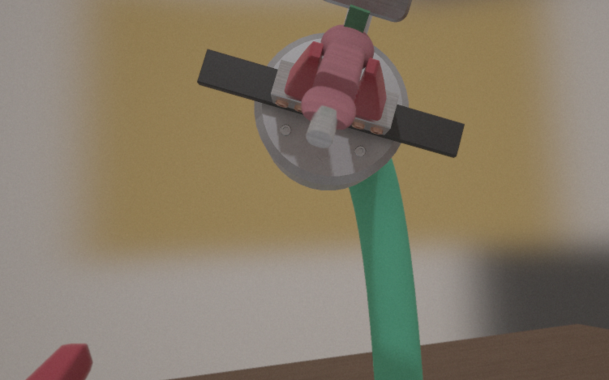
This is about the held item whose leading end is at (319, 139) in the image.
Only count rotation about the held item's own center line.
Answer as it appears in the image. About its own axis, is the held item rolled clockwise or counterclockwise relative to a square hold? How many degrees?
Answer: 3° clockwise

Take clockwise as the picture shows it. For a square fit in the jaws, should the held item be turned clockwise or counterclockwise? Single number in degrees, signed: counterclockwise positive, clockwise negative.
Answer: 3

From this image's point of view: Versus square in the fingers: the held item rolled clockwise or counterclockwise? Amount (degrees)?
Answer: 3° clockwise
